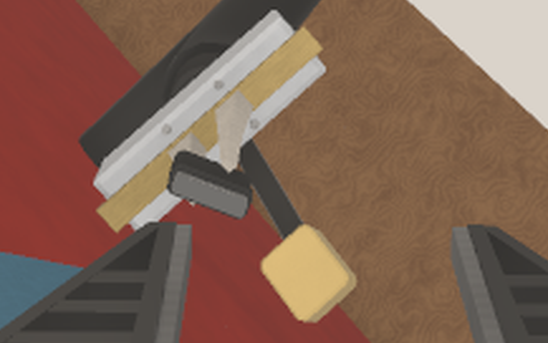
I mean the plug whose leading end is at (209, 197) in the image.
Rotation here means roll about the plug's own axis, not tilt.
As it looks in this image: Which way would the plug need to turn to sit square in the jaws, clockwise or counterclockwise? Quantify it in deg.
Clockwise, 27°
